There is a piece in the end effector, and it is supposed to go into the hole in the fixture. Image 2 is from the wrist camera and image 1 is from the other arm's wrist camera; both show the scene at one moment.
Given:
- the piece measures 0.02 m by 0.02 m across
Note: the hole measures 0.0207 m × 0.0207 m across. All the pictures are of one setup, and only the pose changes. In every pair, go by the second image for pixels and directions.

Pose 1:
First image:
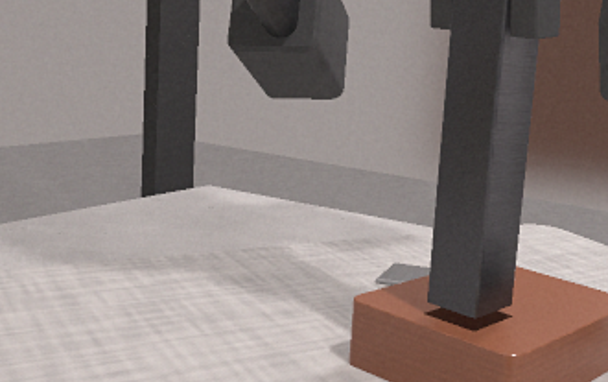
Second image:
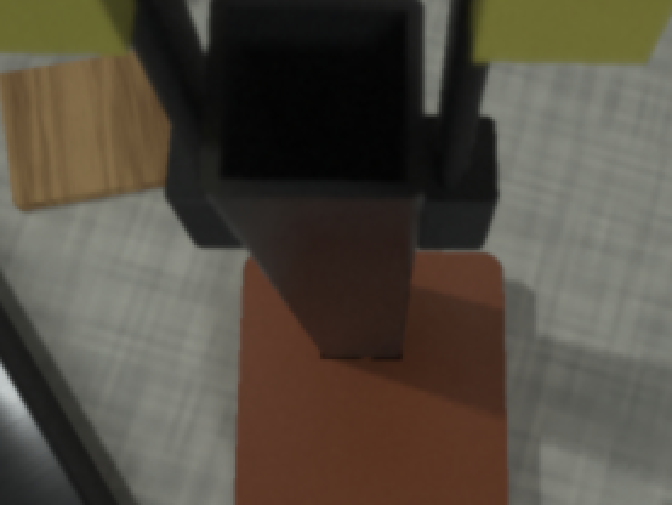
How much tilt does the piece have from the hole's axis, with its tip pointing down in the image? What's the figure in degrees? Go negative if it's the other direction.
0

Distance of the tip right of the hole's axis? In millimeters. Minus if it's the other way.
0.0

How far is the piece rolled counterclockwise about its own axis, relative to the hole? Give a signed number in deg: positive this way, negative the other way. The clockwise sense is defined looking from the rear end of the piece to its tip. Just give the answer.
0

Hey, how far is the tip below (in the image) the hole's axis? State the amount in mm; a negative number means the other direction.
0.0
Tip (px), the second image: [361, 316]
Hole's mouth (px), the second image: [362, 319]
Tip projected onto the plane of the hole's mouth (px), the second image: [362, 319]
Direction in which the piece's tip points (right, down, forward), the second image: [-0.04, 0.17, 0.98]
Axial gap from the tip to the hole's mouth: 3.9 mm

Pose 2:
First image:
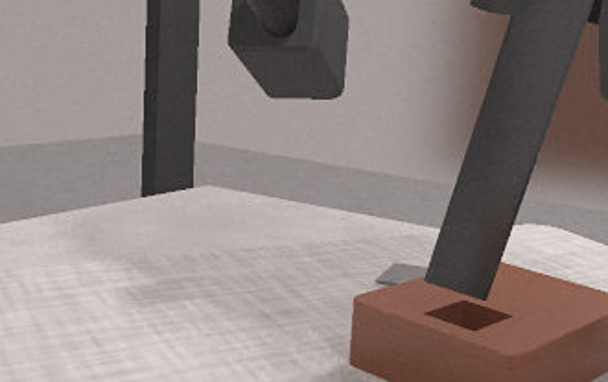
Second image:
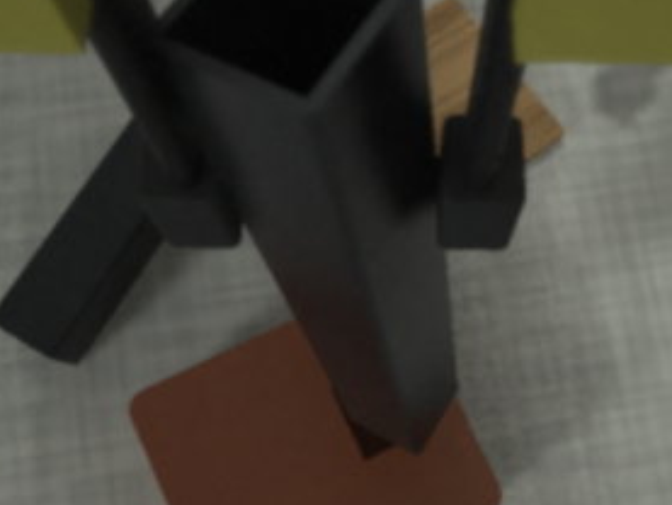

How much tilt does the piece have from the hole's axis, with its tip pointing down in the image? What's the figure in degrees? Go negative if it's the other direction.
14

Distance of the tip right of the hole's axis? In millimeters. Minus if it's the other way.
4.9

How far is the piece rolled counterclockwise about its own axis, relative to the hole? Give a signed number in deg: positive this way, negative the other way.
34

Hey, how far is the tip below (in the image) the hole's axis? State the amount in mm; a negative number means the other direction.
-0.5
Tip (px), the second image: [404, 401]
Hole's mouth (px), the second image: [383, 406]
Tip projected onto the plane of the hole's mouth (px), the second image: [402, 404]
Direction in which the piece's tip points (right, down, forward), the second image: [0.08, 0.41, 0.91]
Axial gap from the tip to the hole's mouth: 12.9 mm

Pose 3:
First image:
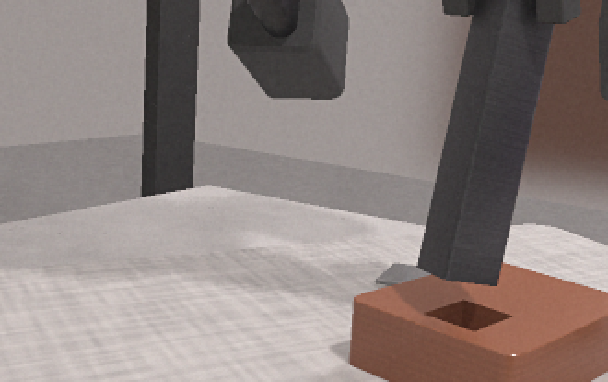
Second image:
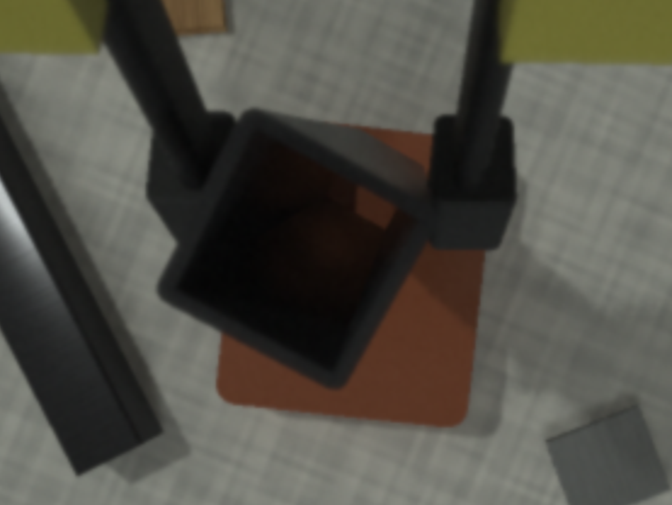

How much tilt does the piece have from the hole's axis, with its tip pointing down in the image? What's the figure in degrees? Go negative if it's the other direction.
-12

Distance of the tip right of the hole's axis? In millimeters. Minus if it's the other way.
5.2

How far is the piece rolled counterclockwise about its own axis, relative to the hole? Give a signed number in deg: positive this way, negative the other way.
-23

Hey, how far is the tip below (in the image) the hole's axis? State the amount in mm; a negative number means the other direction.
-0.9
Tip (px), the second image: [372, 182]
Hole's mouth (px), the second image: [353, 193]
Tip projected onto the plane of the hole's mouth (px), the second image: [373, 189]
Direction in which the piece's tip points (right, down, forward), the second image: [0.00, -0.22, 0.98]
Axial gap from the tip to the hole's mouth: 11.7 mm

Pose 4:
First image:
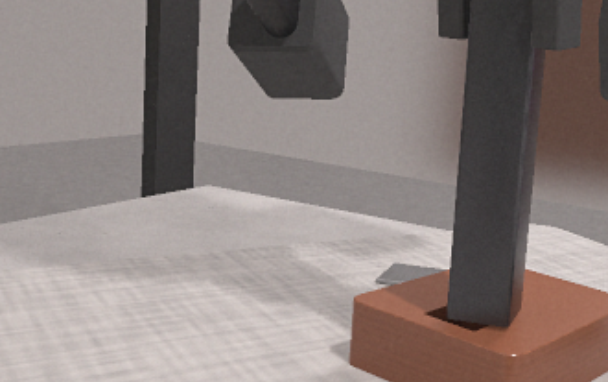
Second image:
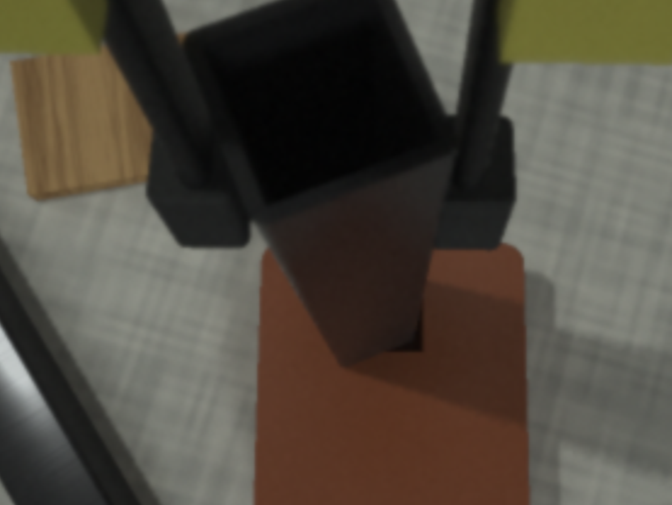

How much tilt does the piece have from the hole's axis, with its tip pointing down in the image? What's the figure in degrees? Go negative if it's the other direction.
1

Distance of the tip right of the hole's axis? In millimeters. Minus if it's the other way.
-4.6

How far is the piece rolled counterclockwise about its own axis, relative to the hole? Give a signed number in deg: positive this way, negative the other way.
23

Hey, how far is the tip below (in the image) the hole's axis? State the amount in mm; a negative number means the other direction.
2.0
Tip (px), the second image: [363, 317]
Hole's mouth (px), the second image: [382, 310]
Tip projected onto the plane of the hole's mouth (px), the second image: [363, 318]
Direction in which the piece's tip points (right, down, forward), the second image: [-0.04, 0.17, 0.98]
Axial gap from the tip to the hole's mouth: 1.6 mm

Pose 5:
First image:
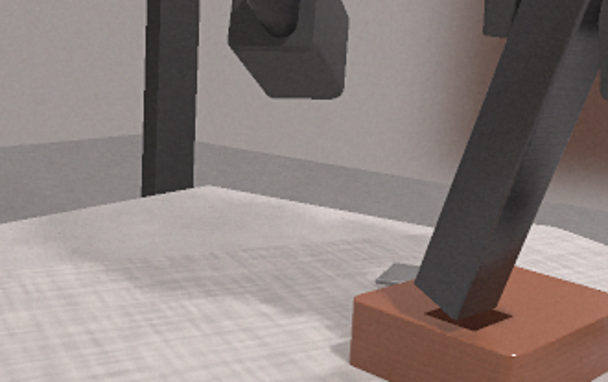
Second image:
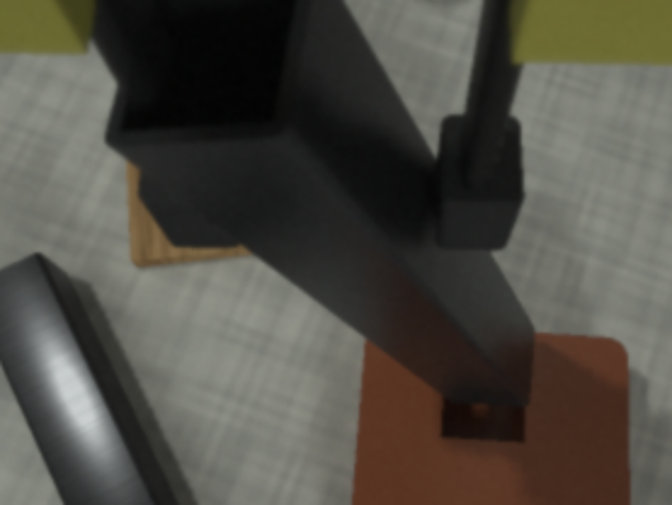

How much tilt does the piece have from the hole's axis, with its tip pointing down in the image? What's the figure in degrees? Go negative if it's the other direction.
3

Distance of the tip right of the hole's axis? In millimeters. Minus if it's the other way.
0.8

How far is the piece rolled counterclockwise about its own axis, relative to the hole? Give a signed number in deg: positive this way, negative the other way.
-3

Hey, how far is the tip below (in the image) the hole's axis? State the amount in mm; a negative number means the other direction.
-7.1
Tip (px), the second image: [491, 363]
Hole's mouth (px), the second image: [484, 398]
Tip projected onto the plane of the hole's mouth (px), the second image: [487, 370]
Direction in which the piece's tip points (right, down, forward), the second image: [0.30, 0.30, 0.90]
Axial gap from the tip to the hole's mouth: 8.2 mm

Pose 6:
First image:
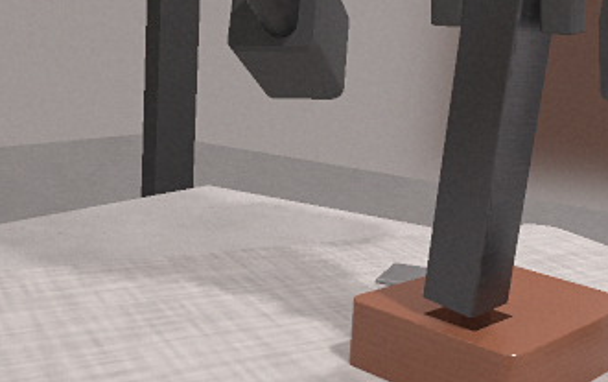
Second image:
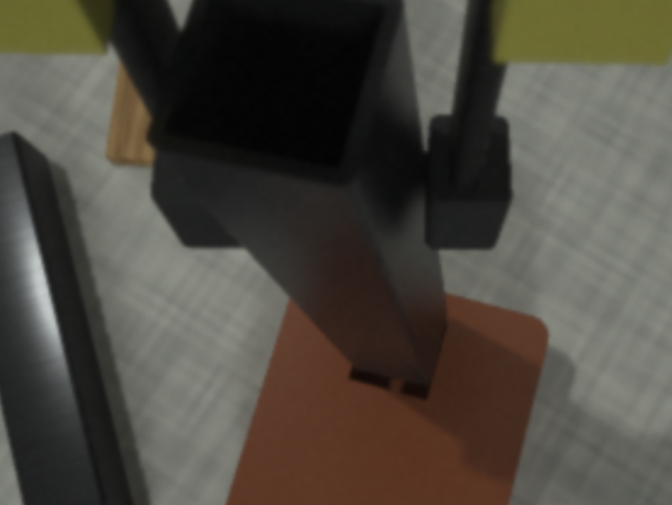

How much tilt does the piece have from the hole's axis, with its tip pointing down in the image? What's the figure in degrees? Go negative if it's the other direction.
3

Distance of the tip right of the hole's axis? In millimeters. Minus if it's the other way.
0.6

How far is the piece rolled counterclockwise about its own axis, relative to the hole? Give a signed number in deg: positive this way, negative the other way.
1

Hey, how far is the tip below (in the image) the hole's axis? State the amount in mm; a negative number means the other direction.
-2.3
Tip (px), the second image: [400, 338]
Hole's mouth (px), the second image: [398, 350]
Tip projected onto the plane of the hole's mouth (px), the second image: [400, 341]
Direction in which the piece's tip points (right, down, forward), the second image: [0.07, 0.23, 0.97]
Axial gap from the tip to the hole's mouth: 5.7 mm
